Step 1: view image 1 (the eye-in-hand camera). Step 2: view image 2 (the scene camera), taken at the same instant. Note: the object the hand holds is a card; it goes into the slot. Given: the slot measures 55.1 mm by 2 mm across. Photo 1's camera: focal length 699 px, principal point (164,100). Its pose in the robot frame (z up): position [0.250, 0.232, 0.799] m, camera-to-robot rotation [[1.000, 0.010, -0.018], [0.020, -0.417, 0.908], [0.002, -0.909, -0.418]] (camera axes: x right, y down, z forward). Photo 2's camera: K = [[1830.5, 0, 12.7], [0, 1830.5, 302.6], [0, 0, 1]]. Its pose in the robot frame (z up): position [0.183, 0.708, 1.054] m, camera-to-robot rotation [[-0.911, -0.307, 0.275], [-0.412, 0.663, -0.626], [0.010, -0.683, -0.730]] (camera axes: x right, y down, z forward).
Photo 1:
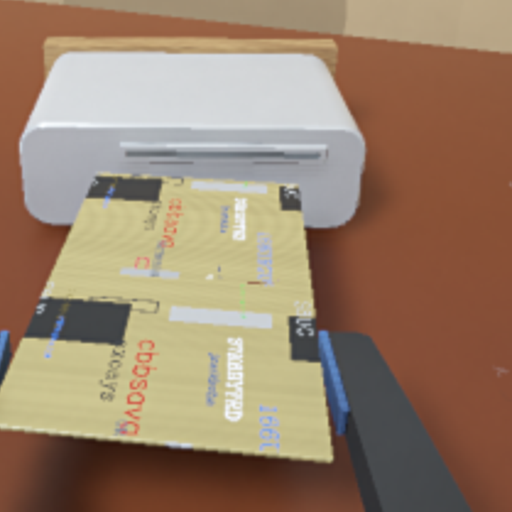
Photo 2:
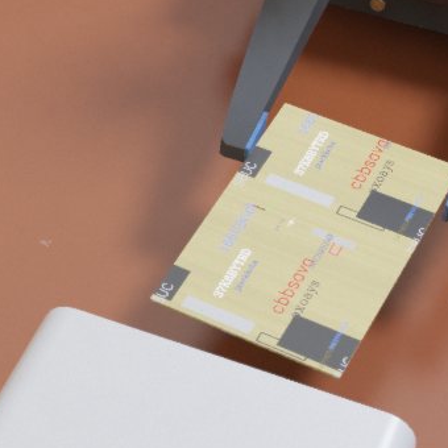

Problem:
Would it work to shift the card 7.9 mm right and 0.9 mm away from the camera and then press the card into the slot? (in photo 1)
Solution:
No. Swing the card's tail end 5 degrees right and 3 degrees away from the camera, pivoting on its tip. Then make that move, and guide it straight in.
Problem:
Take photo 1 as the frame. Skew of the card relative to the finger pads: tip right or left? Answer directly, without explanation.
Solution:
right
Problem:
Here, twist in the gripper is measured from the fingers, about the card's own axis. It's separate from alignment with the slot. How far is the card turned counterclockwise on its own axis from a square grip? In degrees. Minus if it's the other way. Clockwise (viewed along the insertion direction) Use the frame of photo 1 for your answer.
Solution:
0
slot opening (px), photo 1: (223,154)
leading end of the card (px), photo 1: (196,179)
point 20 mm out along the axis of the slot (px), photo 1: (227,192)
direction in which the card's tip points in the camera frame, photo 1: [0.12, -0.37, 0.92]
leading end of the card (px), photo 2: (242,338)
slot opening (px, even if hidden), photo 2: (194,365)
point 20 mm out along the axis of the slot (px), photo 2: (221,313)
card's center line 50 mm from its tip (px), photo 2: (320,215)
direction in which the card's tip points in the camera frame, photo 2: [-0.50, 0.66, -0.56]
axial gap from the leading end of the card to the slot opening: 13.9 mm
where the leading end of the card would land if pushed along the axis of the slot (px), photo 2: (224,375)
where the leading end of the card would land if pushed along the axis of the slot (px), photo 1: (195,154)
